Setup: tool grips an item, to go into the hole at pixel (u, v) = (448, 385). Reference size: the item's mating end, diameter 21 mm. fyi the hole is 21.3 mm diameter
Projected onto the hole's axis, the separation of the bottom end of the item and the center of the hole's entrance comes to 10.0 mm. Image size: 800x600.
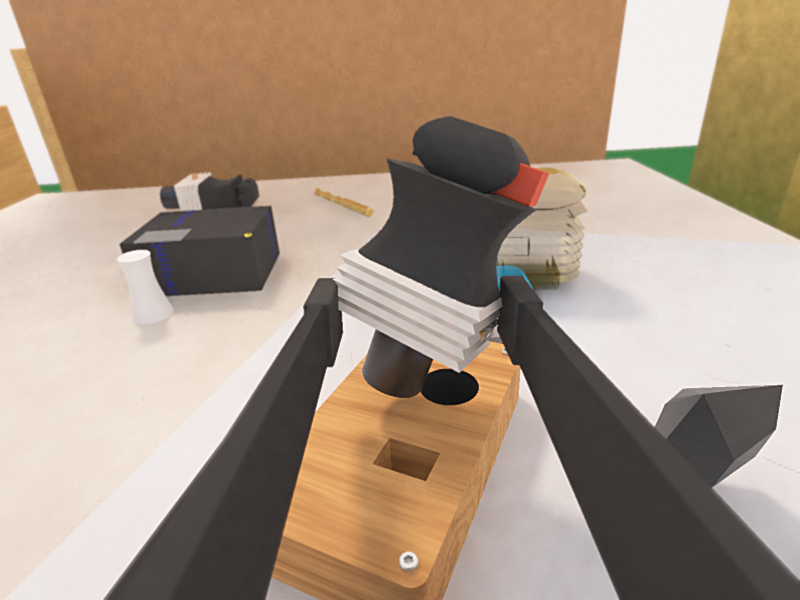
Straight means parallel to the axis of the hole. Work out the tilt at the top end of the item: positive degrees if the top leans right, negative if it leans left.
+21°
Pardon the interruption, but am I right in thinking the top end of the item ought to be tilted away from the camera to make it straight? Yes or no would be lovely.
No
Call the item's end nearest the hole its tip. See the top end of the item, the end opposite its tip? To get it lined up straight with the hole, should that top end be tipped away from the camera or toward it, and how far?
Toward the camera, 9 degrees.
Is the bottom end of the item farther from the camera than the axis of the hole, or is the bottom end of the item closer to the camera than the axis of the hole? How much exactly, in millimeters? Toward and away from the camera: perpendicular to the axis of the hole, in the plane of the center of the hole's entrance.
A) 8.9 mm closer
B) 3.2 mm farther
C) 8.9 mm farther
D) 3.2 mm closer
A
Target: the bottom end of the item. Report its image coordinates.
(391, 380)
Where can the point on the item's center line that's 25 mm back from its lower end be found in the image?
(415, 313)
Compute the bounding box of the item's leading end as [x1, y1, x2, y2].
[362, 364, 419, 398]
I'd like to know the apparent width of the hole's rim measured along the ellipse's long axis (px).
60
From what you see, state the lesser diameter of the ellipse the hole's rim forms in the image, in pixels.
37
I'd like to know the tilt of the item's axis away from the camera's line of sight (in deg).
62
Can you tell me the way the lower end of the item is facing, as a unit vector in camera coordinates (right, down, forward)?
[-0.31, 0.89, 0.32]
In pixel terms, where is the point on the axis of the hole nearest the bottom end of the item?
(448, 362)
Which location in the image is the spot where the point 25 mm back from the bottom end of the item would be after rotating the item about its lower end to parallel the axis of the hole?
(386, 315)
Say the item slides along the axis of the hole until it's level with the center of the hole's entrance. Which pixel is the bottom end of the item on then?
(393, 404)
